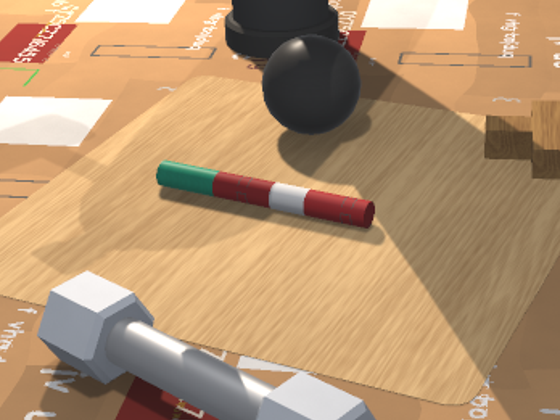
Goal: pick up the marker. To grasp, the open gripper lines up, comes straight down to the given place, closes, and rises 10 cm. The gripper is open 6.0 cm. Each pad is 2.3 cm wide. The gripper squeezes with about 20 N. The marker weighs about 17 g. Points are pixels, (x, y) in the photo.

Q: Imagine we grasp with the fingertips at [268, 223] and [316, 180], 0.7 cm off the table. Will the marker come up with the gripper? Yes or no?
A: Yes
